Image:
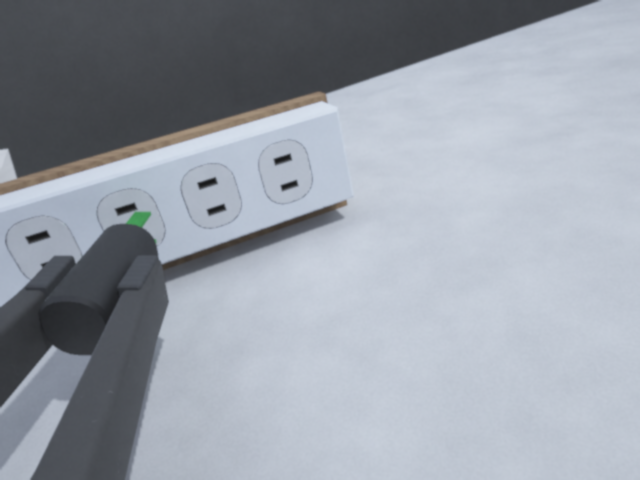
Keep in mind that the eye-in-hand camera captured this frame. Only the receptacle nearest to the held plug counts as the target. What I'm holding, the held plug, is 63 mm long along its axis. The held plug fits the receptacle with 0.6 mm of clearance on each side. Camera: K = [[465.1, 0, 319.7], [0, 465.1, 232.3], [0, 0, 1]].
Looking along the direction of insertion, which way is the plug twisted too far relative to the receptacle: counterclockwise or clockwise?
clockwise

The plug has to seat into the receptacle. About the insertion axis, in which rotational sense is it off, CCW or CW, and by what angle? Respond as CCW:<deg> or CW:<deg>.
CW:11.4

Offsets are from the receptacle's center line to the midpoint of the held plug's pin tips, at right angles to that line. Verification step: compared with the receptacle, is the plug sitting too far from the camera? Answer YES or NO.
NO

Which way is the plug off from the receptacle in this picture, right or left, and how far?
Right, 5.4 mm

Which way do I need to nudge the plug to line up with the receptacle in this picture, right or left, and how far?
Left, 5.4 mm

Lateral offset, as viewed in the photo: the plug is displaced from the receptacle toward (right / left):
Right

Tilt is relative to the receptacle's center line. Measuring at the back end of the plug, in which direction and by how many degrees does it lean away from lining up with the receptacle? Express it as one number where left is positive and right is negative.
+19.4°

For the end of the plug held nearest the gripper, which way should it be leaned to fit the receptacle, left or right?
right

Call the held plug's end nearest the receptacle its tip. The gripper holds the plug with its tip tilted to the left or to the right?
The tip is tilted to the right.

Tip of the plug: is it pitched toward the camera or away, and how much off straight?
Toward, 8.1°

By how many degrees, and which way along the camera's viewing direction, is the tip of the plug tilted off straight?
8.1° toward the camera
